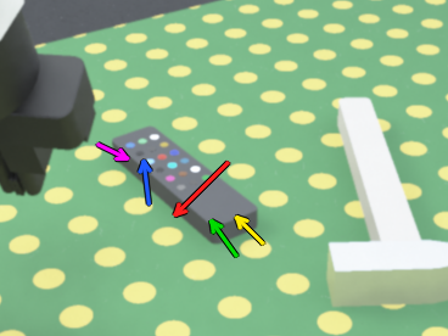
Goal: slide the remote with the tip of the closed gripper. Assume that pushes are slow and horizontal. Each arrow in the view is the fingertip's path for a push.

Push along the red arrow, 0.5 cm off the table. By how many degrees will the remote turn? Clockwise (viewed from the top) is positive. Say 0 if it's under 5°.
37
